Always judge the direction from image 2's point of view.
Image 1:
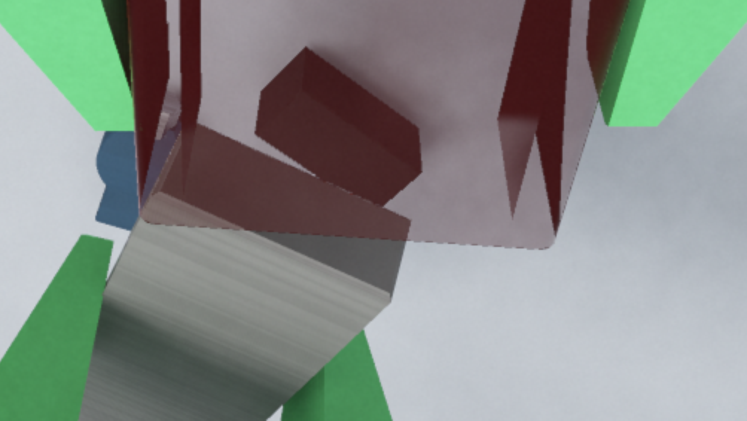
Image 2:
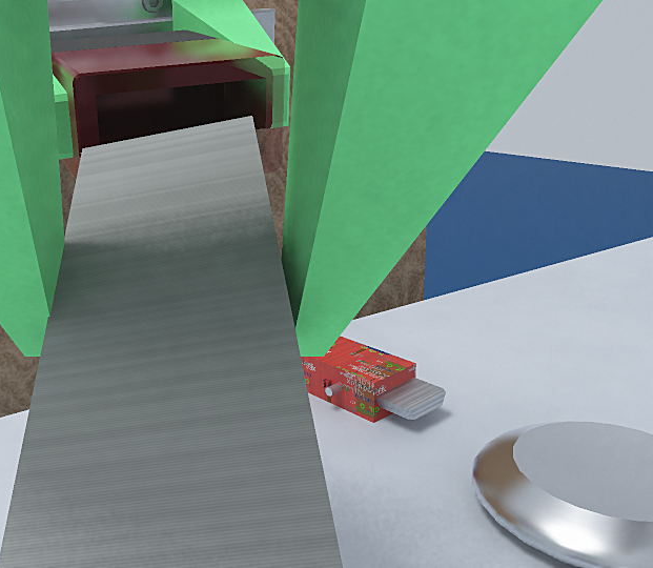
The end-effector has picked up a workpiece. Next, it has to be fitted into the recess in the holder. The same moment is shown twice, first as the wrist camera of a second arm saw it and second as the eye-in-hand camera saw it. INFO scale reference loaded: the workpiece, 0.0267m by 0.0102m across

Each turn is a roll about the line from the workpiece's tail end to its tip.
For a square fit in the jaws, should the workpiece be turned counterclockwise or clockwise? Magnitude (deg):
clockwise, 11 degrees
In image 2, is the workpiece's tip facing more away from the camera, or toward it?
away
